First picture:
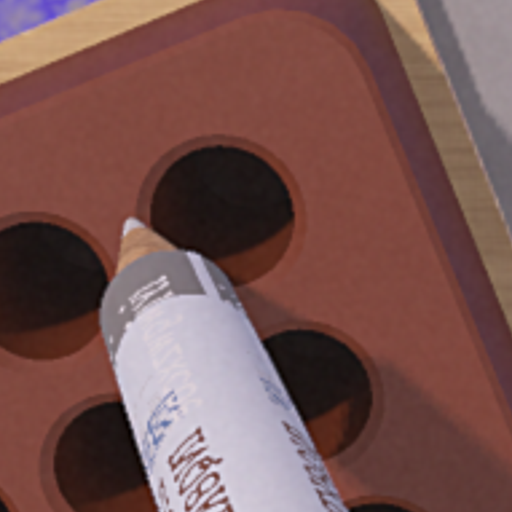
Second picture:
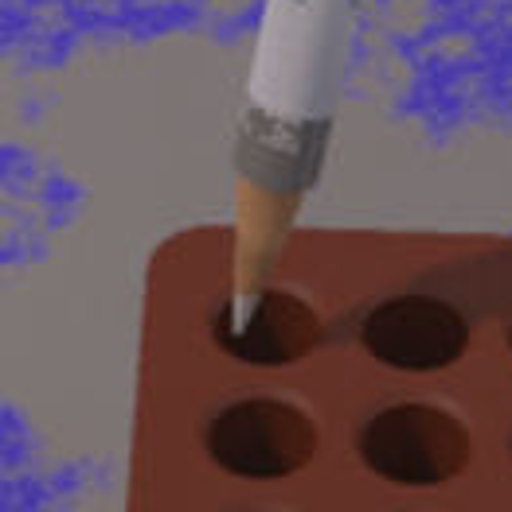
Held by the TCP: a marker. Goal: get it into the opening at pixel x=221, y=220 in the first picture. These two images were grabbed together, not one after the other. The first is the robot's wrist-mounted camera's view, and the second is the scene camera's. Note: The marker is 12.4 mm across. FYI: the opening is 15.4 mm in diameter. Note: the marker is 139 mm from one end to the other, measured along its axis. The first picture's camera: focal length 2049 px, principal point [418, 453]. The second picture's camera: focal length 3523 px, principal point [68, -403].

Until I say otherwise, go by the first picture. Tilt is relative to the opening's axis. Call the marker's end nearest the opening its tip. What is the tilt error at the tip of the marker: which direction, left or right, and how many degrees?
Left, 14°
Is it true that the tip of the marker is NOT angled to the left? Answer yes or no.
no
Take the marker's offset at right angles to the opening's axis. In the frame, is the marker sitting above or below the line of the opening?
Above
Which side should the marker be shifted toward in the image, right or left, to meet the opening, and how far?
Right, 8.7 mm
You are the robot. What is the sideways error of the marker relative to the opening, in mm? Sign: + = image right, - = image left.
-8.7 mm
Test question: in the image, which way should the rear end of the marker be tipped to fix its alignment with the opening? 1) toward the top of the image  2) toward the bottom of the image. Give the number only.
1
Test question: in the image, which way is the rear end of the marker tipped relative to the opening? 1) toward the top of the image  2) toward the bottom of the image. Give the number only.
2
